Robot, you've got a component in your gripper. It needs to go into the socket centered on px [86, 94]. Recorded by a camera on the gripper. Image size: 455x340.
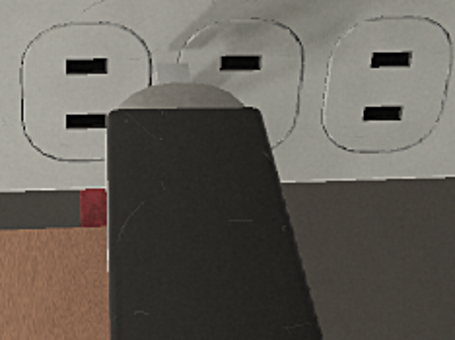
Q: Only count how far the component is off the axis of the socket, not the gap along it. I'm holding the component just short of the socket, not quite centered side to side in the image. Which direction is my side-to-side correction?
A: Leftward.

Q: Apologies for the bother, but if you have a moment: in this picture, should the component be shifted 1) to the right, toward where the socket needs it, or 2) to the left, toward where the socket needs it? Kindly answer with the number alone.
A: 2

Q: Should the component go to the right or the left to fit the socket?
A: It should go to the left.
